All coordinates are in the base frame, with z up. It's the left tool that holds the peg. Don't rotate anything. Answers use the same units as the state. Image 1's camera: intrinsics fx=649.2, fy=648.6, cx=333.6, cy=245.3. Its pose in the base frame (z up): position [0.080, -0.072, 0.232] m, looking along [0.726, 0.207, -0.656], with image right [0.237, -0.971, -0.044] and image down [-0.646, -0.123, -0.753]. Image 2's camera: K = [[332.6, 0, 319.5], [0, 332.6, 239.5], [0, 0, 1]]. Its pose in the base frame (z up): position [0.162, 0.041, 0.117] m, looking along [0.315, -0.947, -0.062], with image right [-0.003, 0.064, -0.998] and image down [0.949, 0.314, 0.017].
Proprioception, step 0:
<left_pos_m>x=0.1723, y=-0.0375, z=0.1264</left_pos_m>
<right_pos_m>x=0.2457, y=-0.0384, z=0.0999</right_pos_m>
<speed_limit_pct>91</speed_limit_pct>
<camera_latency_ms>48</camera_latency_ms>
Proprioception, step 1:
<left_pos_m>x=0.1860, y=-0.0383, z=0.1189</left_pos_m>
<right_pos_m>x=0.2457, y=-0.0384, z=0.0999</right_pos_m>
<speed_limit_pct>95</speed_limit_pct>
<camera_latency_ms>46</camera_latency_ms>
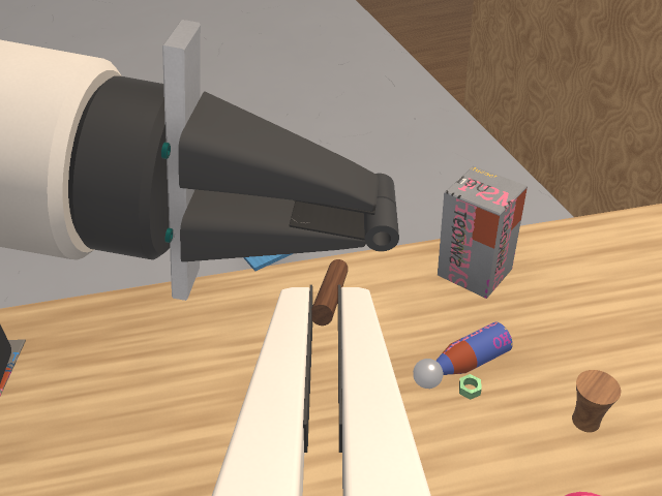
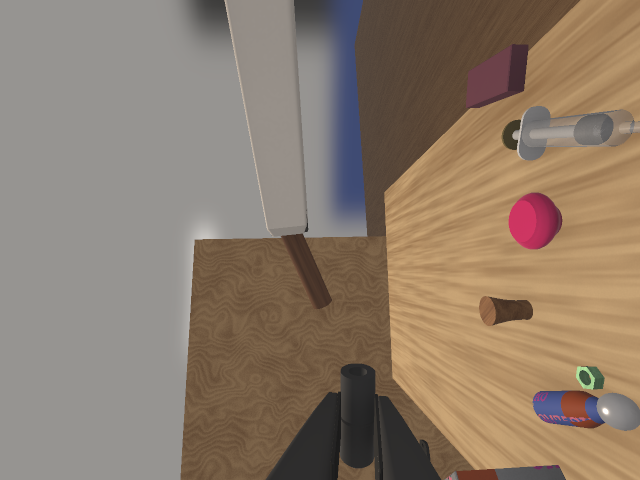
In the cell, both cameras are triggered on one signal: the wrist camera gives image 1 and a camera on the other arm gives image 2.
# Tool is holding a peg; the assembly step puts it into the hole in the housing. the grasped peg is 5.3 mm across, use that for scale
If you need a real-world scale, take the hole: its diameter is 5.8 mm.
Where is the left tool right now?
x=0.1860, y=-0.0383, z=0.1189
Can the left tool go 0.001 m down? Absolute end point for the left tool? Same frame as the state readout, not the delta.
x=0.1860, y=-0.0383, z=0.1179
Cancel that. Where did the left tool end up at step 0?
x=0.1723, y=-0.0375, z=0.1264
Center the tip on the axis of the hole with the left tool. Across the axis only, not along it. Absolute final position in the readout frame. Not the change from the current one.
x=0.1890, y=-0.0509, z=0.1069
